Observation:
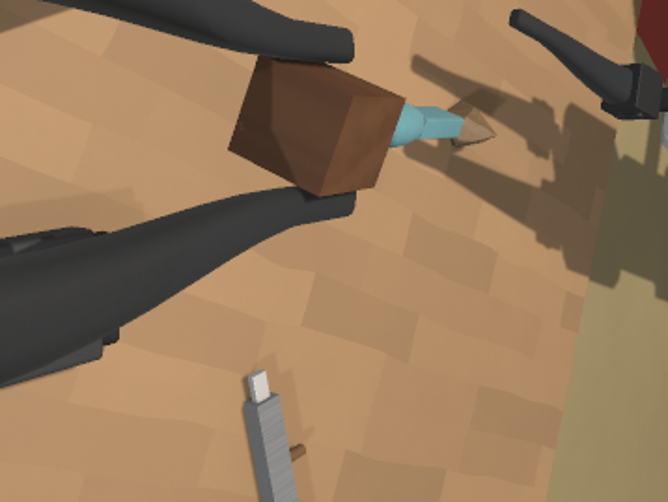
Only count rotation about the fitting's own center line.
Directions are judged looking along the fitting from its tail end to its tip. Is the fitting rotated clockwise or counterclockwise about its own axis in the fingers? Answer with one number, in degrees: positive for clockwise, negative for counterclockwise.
23

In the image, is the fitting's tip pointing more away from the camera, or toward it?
Away

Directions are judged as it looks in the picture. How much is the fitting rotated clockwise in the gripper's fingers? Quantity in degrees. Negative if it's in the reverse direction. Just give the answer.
23
